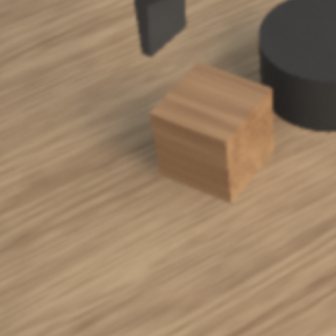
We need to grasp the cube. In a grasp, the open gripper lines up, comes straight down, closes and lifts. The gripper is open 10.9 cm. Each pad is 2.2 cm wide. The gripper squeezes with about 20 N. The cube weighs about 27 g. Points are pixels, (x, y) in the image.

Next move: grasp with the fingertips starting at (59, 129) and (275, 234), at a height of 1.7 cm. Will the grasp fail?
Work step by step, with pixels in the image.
Way in: clear.
Between the pads: nothing. They close 0.2 cm to the side of it.
Answer: Yes
